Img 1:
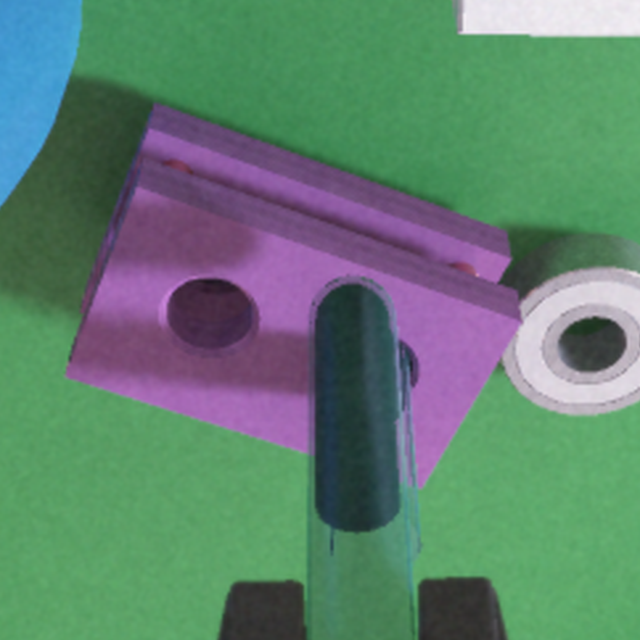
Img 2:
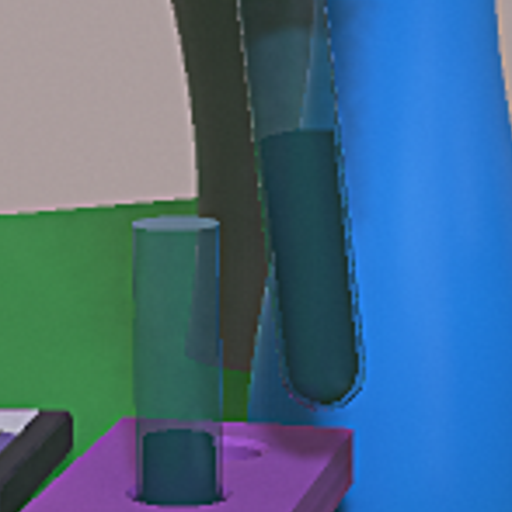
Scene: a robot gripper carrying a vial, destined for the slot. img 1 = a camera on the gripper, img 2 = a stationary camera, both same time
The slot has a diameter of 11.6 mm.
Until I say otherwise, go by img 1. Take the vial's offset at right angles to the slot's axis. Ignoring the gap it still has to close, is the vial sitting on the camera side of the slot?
Yes

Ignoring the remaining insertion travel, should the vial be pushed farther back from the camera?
Yes.

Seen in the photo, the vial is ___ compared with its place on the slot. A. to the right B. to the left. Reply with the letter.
A

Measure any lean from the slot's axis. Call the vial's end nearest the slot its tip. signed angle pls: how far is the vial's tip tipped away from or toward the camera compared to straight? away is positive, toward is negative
-6°

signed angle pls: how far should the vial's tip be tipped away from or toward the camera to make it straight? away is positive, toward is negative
+6°
